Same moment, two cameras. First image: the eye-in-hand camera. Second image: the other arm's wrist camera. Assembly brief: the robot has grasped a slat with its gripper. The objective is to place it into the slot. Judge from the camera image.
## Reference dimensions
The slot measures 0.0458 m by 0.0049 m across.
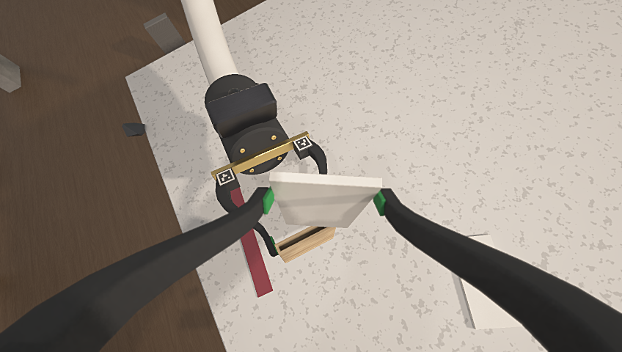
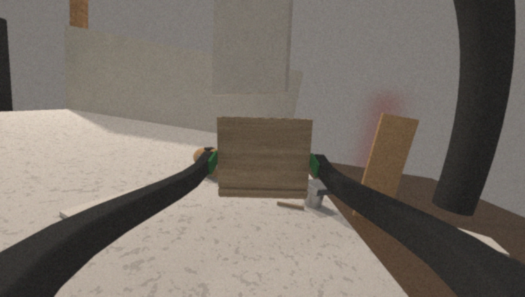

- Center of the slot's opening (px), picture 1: (306, 234)
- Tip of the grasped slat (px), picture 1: (316, 223)
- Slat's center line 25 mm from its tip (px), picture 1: (318, 216)
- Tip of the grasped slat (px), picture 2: (246, 93)
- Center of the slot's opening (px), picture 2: (264, 117)
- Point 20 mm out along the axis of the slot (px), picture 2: (265, 78)
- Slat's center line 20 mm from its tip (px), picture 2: (248, 53)
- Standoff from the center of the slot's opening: 12.1 mm
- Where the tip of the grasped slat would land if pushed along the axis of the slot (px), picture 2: (246, 117)
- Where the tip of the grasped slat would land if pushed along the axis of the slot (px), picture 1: (316, 228)
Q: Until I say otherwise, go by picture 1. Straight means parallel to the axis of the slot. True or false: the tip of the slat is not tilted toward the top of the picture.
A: False
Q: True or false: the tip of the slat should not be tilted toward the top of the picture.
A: True
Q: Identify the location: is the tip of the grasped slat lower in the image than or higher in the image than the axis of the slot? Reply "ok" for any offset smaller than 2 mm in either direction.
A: Higher
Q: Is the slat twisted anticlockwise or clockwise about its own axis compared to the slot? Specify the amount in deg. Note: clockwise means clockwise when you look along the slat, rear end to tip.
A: 31 deg clockwise
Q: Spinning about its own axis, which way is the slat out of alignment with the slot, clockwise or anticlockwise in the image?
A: It's out clockwise.
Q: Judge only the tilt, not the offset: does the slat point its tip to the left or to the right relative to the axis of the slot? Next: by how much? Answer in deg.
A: 2 deg left
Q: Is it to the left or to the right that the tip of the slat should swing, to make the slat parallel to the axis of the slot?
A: Right
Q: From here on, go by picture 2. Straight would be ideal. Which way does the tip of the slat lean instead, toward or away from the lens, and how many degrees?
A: Toward the lens, 6°
